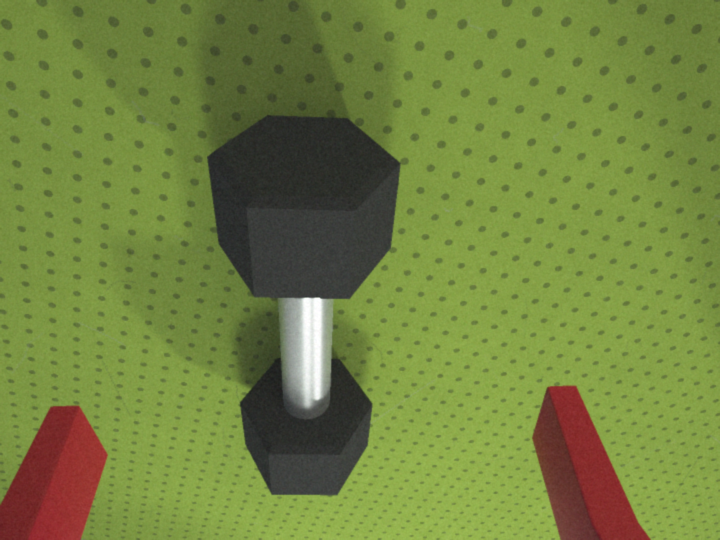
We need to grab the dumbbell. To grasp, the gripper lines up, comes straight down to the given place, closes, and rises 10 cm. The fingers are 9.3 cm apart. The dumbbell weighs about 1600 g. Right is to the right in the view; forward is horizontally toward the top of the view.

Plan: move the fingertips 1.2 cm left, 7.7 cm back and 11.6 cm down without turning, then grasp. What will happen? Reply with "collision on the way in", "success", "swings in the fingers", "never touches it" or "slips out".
swings in the fingers

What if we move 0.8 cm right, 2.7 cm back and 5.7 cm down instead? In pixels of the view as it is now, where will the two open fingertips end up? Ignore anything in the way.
(202, 322) and (501, 310)
